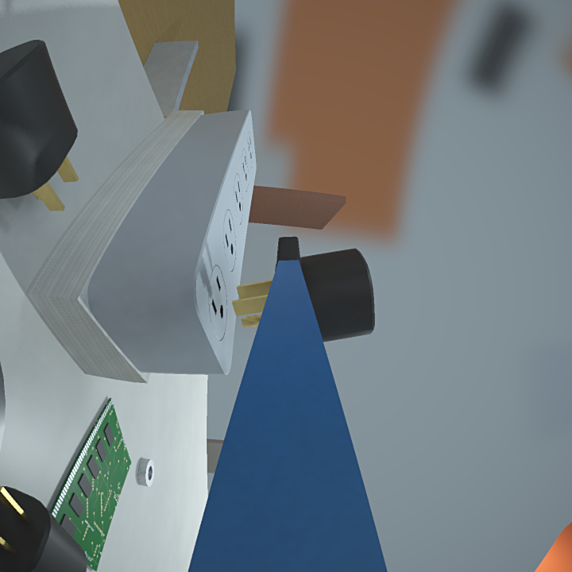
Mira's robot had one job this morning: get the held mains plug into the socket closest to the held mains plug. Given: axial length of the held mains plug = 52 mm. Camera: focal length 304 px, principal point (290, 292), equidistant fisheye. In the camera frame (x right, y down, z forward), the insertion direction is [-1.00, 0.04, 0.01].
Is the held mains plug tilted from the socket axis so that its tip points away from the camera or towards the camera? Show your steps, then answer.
Tip at (239, 311)
50 mm back along its center line: (360, 291)
If it were straight, that would be at (360, 306)
The difference has a component of 1.8 px towards the camera
At about 0.53 px/mm, that's 1.8 / 0.53 = 3.4 mm
Its rear end leans asin(3.4 / 50) = 4° that way, so its tip points away from the camera
Answer: Away

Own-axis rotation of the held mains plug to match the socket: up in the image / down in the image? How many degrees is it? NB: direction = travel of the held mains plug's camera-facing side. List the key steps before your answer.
Across its tip, its midline runs from (234, 293) to (244, 327)
Matched to the socket, that would run from (233, 298) to (244, 322)
So it's rolled about 21° up in the image
Answer: Down, 21°

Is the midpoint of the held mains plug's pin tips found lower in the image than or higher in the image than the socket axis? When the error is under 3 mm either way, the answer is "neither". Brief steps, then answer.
Tip at (239, 311), socket at (219, 303)
Gap along the axis ≈ 8.9 mm
Pushed straight in, it lands at (218, 311)
Its miss has a component of 8.7 px down in the image
Scale that way ≈ 2.38 px/mm
Offset = 8.7 / 2.38 = 3.7 mm
Answer: Lower

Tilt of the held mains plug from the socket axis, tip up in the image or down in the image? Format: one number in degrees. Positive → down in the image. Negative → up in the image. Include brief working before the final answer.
Tip at (239, 311)
50 mm back along its center line: (360, 291)
If it were straight, that would be at (360, 306)
The difference has a component of 15.3 px up in the image
At about 2.44 px/mm, that's 15.3 / 2.44 = 6.3 mm
Its rear end leans asin(6.3 / 50) = 7° that way, so its tip points down in the image
Answer: 7

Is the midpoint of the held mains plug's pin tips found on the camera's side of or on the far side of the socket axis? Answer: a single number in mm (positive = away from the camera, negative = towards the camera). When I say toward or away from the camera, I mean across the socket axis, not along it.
-1.6

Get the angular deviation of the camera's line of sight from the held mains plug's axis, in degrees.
76°

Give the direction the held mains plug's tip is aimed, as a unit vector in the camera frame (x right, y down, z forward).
[-0.98, 0.16, 0.07]

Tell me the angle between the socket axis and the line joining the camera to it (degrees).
76°

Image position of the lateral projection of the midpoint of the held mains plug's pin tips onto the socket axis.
(239, 302)
